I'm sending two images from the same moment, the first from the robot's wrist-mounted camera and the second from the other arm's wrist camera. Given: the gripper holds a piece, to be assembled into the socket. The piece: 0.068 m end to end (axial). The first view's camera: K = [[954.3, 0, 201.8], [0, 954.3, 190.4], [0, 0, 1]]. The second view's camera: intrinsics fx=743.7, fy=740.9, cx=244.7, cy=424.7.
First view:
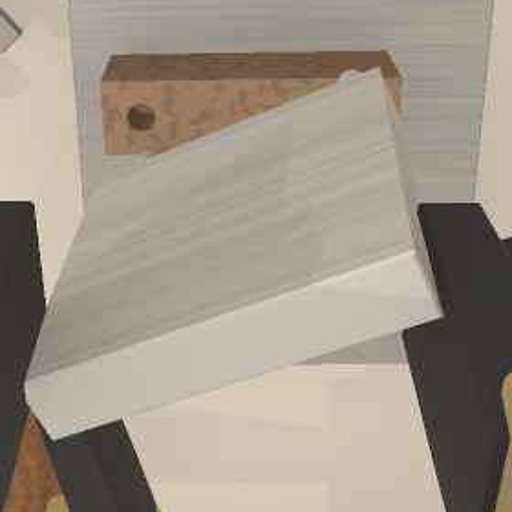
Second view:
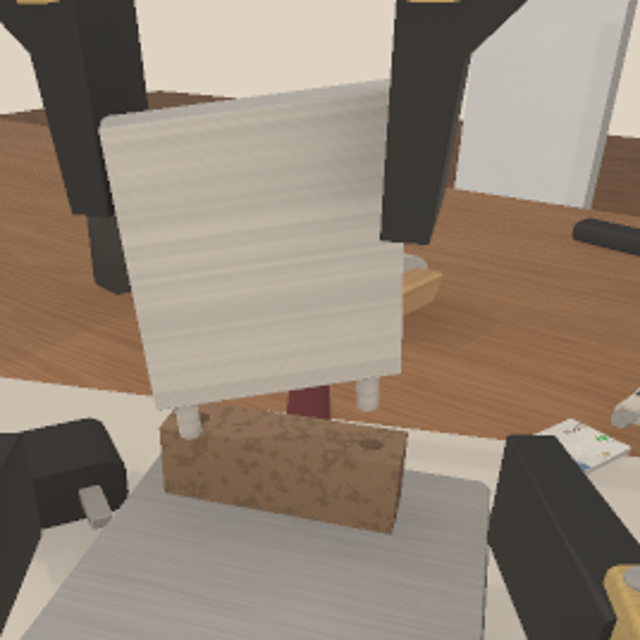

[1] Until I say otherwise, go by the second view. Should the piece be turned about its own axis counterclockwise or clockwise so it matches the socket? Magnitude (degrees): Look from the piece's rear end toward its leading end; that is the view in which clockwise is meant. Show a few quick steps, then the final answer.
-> Across its leading end, its midline runs from [180, 436] to [377, 406]
Matched to the socket, that would run from [187, 412] to [380, 430]
So it's rolled about 24° counterclockwise
So: clockwise, 24°
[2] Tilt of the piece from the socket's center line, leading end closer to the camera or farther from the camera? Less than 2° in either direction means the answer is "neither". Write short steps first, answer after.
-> Leading end at [279, 421]
50 mm back along its center line: [259, 204]
If it were straight, that would be at [283, 198]
The difference has a component of 4.4 px closer to the camera
At about 1.34 px/mm, that's 4.4 / 1.34 = 3.3 mm
Its rear end leans asin(3.3 / 50) = 4° that way, so its leading end points farther from the camera
So: farther
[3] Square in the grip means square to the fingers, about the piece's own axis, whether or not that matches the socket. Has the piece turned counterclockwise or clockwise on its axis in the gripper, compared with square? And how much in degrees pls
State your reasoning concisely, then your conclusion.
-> Across its leading end, its midline runs from [180, 436] to [377, 406]
Square in the fingers, that would run from [187, 411] to [379, 431]
So it's rolled about 25° counterclockwise
So: counterclockwise, 25°
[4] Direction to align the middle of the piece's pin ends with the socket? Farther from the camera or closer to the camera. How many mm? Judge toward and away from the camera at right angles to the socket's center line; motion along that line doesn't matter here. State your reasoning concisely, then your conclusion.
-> The second view: leading end at [279, 421], socket at [282, 429]
The first view: leading end at [247, 122], socket at [250, 117]
Let g be the gap along the axis, d the offset away from the second view's camera, and s the offset to the right in the second view
s ≈ -0.7 mm
In the second view it looks 1.9 mm out along the axis: 0.85 g + 0.52 d = 1.9
In the first view it looks 1.0 mm out along the axis: 0.33 g - 0.93 d - 0.18 s = 1.0
Solving: g = 2.3 mm, d = -0.1 mm
So: farther, 0.1 mm
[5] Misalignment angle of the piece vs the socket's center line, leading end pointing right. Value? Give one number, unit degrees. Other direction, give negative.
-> 5
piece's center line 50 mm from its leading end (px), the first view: [229, 272]
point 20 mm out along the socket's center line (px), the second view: [284, 350]
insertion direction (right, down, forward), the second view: [0.01, 0.86, 0.52]
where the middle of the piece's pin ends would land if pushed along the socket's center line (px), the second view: [279, 429]
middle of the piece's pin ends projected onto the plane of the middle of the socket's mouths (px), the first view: [247, 118]
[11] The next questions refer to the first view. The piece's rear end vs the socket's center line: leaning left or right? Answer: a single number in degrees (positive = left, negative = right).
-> 4
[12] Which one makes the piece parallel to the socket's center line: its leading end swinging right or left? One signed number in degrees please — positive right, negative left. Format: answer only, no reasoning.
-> -4
